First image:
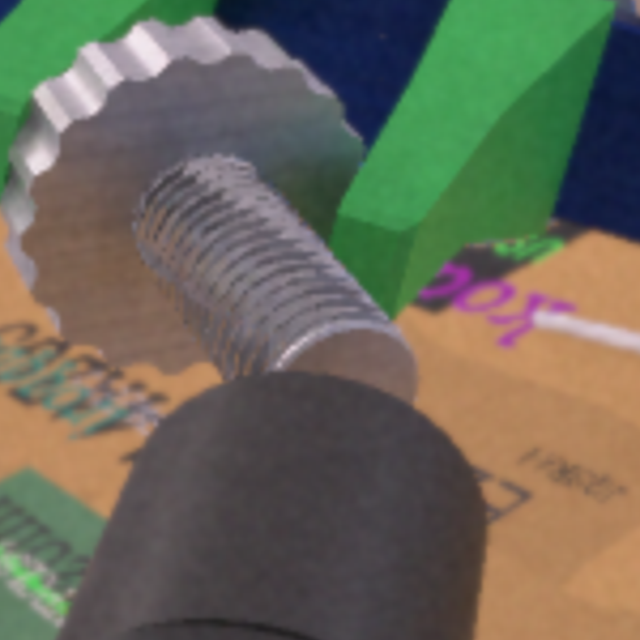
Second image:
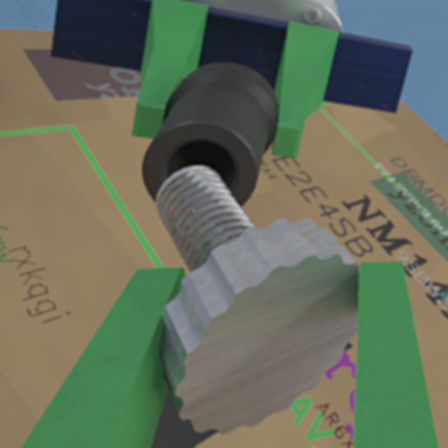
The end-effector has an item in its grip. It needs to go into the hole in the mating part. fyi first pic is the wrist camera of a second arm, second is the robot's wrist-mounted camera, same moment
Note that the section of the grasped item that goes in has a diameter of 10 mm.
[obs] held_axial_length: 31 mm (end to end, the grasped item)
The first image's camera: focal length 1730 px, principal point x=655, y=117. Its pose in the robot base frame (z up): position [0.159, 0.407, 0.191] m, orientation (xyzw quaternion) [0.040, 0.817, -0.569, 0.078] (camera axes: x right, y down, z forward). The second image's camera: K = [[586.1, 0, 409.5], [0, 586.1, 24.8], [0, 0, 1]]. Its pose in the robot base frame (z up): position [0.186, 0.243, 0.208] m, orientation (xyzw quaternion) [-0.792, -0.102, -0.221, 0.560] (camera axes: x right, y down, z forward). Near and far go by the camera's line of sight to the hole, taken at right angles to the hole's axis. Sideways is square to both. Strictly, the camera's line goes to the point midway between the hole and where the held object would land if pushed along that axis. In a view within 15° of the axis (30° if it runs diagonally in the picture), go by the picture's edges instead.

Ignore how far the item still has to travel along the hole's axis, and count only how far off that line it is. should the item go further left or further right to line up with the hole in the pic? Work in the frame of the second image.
further right
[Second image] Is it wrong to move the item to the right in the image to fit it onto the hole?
No
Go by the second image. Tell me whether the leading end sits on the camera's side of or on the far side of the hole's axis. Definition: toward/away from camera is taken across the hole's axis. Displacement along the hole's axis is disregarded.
Camera's side
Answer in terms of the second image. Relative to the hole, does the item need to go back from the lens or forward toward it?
Back from the lens, 1 mm.
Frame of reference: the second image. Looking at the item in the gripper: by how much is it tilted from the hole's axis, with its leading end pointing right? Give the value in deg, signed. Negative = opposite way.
-31.5
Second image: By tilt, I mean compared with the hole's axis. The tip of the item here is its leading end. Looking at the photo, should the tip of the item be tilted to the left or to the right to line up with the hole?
To the right.
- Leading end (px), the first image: x=343, y=399
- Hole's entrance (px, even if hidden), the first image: x=309, y=516
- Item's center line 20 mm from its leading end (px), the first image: x=226, y=246
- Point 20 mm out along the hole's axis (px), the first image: x=368, y=310
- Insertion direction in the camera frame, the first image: [-0.01, 0.44, -0.90]
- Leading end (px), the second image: x=187, y=192
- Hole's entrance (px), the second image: x=200, y=173
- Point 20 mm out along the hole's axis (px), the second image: x=169, y=247
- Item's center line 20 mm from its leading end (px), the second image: x=241, y=278
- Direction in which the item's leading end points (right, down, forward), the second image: [-0.61, -0.36, 0.70]
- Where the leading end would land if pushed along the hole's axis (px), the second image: x=199, y=165
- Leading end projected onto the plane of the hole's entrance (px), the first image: x=316, y=495
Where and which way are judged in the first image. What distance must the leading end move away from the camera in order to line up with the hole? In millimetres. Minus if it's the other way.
+1
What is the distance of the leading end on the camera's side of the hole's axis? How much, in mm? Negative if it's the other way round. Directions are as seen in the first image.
+1
